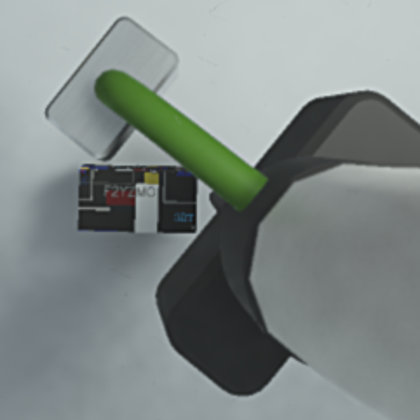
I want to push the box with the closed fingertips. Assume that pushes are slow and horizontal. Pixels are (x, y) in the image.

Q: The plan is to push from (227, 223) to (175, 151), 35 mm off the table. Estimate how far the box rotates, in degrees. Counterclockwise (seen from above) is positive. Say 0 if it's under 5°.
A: 30
